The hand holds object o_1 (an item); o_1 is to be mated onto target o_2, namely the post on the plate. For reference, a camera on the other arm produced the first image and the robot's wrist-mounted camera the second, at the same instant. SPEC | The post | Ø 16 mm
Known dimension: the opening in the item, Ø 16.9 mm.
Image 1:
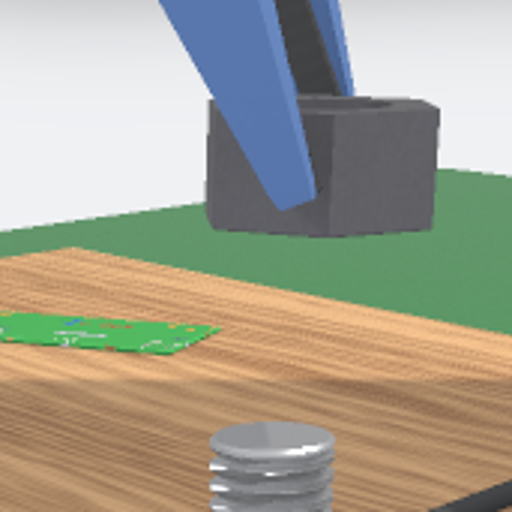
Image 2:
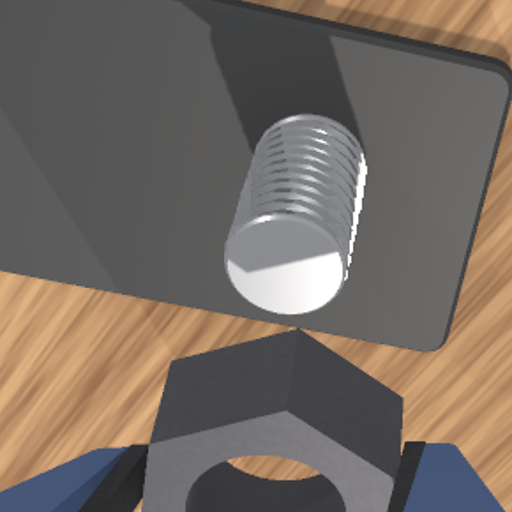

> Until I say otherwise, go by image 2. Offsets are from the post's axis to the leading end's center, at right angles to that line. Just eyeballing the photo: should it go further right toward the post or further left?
It should go further left.
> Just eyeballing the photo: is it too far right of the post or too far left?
It's too far right.
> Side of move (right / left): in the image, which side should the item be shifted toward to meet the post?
Left
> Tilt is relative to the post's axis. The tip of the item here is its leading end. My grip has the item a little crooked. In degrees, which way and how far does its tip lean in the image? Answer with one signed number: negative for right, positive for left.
2.2°
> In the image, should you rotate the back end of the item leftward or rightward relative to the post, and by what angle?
Leftward, 2.2°
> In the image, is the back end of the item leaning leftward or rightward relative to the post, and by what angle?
Rightward, 2.2°
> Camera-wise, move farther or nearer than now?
Nearer
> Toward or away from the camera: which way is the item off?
Away from the camera
